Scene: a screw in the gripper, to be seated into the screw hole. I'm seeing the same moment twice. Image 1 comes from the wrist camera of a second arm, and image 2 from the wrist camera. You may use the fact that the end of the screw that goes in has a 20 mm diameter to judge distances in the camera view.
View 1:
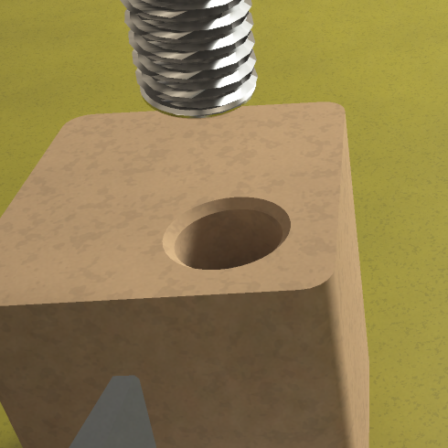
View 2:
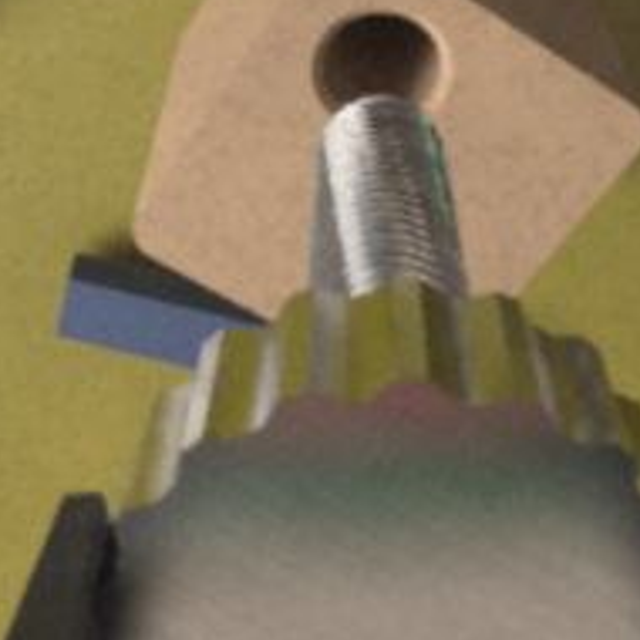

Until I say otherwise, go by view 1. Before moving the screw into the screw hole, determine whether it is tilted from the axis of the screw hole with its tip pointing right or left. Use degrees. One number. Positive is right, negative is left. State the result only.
-4

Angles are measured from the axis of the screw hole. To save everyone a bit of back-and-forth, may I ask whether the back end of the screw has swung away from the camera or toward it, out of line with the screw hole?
Toward

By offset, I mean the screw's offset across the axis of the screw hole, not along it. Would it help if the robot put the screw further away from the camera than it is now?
No
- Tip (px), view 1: (199, 88)
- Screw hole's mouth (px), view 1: (227, 231)
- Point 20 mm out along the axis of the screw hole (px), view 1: (207, 137)
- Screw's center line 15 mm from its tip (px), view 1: (188, 7)
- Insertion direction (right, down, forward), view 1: [0.04, 0.81, 0.58]
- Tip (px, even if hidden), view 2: (381, 154)
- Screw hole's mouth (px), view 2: (382, 71)
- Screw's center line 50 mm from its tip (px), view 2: (386, 284)
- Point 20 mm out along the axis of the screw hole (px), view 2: (384, 124)
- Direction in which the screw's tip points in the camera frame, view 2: [-0.02, -0.39, 0.92]
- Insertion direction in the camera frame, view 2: [-0.03, -0.54, 0.84]
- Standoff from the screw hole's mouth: 28.9 mm
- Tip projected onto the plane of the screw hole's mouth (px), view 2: (378, 75)
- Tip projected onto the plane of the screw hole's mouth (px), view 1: (228, 227)

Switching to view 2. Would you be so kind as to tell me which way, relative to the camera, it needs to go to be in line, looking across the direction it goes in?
Toward the camera

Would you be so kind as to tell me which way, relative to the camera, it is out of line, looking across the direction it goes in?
Away from the camera

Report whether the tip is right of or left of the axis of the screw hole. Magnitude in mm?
Left, 0.7 mm

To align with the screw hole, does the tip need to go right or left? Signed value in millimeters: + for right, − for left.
0.7
